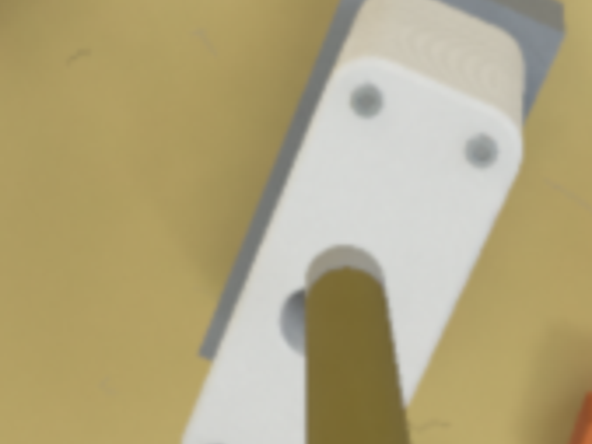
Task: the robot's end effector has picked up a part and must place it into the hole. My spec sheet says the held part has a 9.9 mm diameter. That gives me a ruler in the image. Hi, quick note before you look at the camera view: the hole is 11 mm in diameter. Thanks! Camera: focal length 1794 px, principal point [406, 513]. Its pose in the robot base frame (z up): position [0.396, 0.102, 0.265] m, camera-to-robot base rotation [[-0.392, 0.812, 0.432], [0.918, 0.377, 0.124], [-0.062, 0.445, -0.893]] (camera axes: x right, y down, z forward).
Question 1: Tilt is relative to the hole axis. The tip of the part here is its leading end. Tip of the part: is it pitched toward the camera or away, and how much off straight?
Away, 5°
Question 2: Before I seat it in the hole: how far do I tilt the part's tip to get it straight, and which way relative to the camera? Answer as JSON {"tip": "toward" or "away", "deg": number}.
{"tip": "toward", "deg": 5}
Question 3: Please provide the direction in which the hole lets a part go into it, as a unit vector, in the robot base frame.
[0.00, 0.00, -1.00]
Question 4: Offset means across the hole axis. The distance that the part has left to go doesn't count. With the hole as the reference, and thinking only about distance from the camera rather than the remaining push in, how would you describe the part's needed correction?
Further from the camera
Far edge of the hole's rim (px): [307, 359]
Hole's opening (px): [318, 324]
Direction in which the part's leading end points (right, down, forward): [-0.06, -0.40, 0.91]
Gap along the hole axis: 0.0221 m
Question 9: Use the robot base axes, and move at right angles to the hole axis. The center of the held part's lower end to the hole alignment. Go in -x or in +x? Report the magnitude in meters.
+x, 0.0151 m
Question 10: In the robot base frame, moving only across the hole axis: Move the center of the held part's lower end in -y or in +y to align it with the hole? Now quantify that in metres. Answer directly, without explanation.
0.0000 m
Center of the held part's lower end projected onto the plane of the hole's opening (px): [359, 227]
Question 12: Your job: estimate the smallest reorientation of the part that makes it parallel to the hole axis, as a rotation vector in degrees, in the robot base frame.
[5, 5, 0]
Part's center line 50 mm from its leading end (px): [356, 426]
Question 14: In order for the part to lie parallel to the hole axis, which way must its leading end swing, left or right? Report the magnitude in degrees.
Right, 6°
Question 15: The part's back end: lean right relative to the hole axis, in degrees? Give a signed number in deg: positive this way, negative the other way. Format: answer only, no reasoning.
6
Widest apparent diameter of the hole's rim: 80 px
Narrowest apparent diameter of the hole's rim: 74 px
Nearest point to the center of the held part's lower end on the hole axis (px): [299, 385]
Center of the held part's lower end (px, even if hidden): [344, 281]
